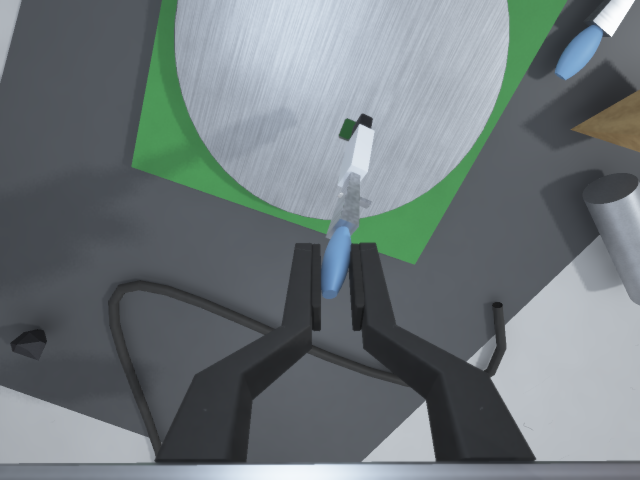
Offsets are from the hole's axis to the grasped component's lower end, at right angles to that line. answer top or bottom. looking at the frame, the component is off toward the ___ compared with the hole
top

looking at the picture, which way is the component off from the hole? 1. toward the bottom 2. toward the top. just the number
2

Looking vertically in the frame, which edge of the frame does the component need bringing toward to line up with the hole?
The bottom edge

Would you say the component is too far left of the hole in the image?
No

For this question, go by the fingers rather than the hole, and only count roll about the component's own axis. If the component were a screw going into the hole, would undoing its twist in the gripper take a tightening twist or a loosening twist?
It would take a loosening twist of 22 degrees.

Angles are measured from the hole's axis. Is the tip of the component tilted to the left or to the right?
The tip is tilted to the right.

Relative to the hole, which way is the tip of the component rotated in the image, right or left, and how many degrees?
Right, 12 degrees

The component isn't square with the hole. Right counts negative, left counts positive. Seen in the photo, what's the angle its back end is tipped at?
12°

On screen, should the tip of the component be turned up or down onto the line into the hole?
down

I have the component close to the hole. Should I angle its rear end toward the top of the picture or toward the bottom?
Top

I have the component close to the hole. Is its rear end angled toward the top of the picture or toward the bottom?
Bottom
